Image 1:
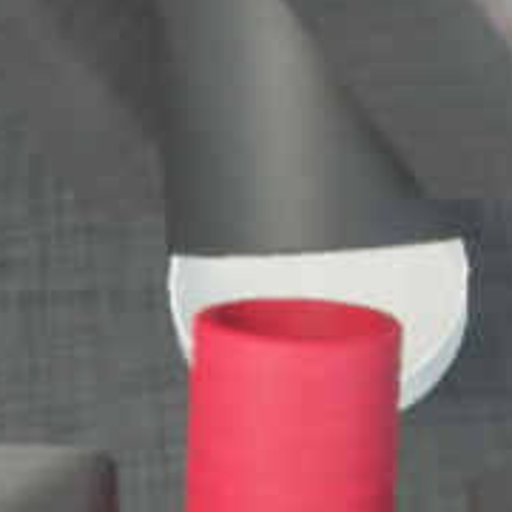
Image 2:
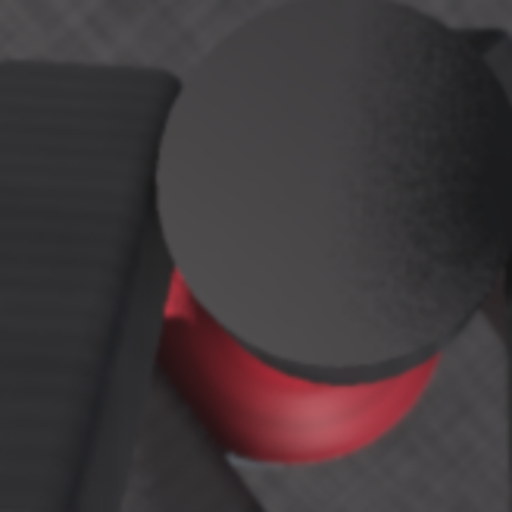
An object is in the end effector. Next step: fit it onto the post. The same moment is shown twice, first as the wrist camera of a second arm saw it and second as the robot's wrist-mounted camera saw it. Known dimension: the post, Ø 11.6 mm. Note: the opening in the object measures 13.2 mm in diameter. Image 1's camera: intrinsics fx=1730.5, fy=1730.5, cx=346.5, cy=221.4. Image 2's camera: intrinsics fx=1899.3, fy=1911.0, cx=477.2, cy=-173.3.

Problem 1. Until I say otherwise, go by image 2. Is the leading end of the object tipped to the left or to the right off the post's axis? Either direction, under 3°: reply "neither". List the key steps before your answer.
Leading end at (346, 224)
10 mm back along its center line: (344, 199)
If it were straight, that would be at (374, 201)
The difference has a component of 29.5 px to the left
At about 18.99 px/mm, that's 29.5 / 18.99 = 1.6 mm
Its rear end leans asin(1.6 / 10) = 9° that way, so its leading end points to the right
Final answer: right
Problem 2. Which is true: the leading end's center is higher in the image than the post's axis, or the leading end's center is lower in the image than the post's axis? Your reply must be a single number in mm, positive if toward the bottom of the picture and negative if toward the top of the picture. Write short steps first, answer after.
Leading end at (346, 224), post at (335, 270)
Gap along the axis ≈ 4.0 mm
Pushed straight on, it lands at (336, 232)
Its miss has a component of 37.2 px toward the top of the picture
Scale that way ≈ 17.42 px/mm
Offset = 37.2 / 17.42 = 2.1 mm
Final answer: -2.1
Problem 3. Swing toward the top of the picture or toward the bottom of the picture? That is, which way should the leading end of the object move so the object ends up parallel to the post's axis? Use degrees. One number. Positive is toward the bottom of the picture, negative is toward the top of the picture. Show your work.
Leading end at (346, 224)
10 mm back along its center line: (344, 199)
If it were straight, that would be at (374, 201)
The difference has a component of 1.5 px toward the top of the picture
At about 19.48 px/mm, that's 1.5 / 19.48 = 0.1 mm
Its rear end leans asin(0.1 / 10) = 1° that way, so its leading end points toward the bottom of the picture
Final answer: -1
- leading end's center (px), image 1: (327, 242)
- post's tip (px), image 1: (298, 318)
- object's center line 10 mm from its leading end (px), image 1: (315, 61)
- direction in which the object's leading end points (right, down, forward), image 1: [0.07, 1.00, 0.05]
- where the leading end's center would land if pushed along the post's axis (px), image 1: (324, 312)
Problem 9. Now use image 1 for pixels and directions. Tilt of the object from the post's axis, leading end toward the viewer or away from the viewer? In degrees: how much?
6° toward
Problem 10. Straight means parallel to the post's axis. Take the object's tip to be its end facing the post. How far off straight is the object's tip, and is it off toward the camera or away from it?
6°, toward the camera
